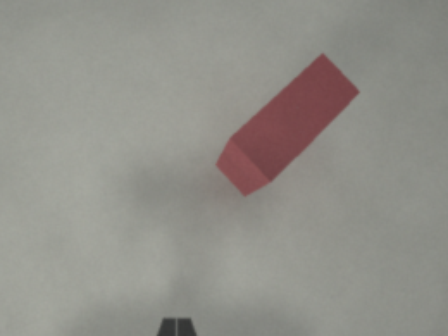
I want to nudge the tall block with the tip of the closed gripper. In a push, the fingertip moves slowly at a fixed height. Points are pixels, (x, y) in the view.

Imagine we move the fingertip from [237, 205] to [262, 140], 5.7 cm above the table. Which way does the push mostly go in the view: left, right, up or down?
up

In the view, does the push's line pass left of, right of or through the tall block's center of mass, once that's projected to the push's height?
Left of it

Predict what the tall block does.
It slides, and turns clockwise by about 10° (seen from above).
